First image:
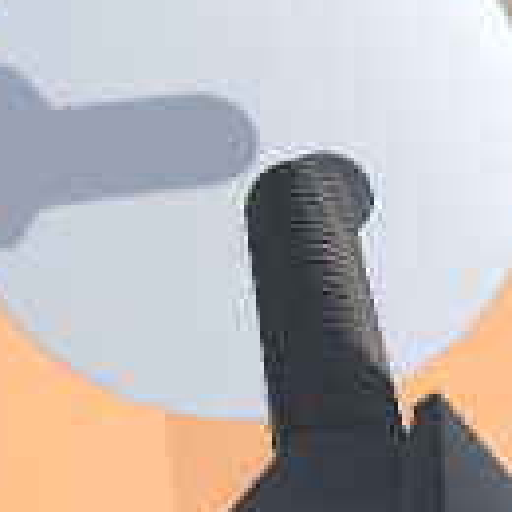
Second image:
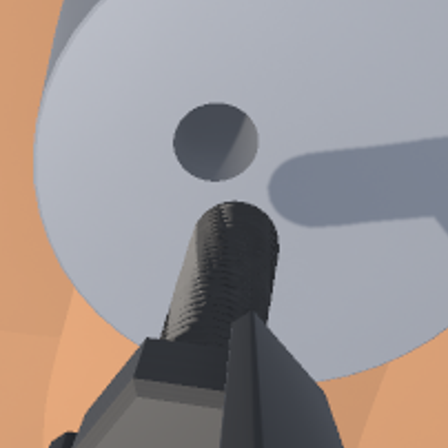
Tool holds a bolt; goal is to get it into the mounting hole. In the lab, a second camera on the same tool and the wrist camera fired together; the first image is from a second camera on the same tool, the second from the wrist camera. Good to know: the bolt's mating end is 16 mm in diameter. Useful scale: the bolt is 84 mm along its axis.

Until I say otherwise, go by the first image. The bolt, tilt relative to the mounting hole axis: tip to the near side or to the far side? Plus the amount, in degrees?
Near side, 7 degrees

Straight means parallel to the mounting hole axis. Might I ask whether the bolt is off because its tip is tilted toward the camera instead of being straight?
Yes

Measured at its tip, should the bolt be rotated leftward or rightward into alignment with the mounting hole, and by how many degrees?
Rightward, 8°

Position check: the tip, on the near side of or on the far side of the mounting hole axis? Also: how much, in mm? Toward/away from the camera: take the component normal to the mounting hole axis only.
Near side, 8.5 mm

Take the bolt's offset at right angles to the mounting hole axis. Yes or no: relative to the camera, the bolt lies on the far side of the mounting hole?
No
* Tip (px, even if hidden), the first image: [297, 203]
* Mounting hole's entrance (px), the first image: [323, 198]
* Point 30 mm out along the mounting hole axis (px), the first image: [317, 277]
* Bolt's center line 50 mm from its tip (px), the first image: [332, 409]
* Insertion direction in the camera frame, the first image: [0.01, -0.51, 0.86]
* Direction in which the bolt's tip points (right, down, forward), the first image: [-0.12, -0.61, 0.78]
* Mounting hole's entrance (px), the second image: [216, 142]
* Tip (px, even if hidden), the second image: [236, 240]
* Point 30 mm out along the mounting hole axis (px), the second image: [221, 214]
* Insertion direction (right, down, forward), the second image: [-0.01, -0.53, 0.85]
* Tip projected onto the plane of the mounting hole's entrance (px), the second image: [231, 184]
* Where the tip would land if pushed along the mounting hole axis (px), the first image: [304, 148]
